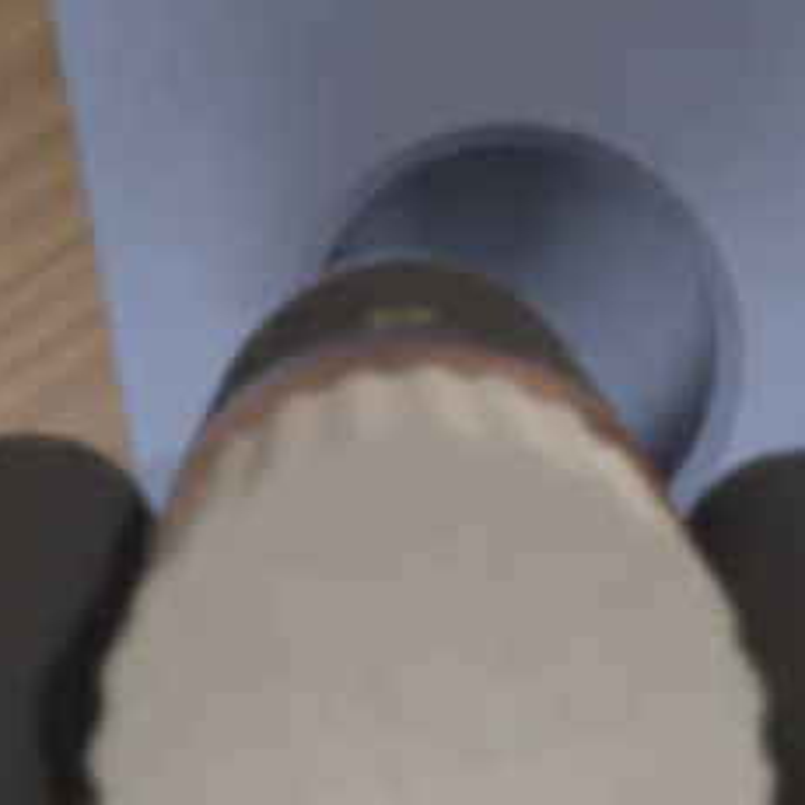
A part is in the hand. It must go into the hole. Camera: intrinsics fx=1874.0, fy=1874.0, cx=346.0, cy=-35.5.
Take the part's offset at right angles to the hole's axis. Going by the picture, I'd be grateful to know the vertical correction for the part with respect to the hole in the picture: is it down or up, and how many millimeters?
Up, 4 mm

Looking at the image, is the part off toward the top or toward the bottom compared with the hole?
It's off toward the bottom of the image.

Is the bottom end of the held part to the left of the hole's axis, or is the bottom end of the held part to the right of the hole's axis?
Left

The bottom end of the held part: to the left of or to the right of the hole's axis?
Left
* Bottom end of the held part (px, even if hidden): (403, 450)
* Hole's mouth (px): (511, 355)
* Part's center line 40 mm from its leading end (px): (423, 679)
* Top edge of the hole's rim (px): (510, 145)
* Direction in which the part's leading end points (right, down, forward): [0.01, 0.05, 1.00]
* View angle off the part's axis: 11°
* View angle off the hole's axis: 9°
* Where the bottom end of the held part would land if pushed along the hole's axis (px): (403, 413)
